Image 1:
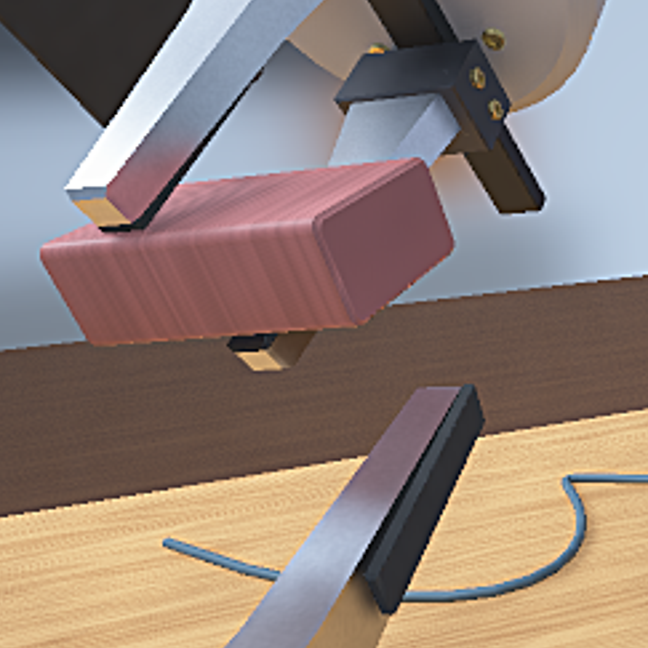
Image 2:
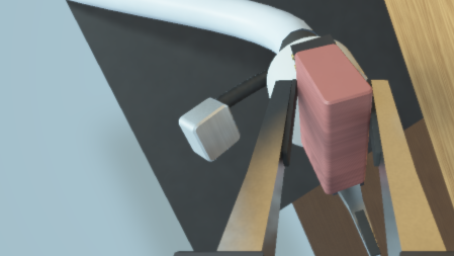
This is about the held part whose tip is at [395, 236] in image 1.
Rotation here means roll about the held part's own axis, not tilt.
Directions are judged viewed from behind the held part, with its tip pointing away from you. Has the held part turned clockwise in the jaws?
No

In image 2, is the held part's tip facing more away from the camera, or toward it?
Away

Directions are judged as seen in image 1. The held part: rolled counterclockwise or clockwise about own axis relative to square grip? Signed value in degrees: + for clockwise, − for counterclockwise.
23
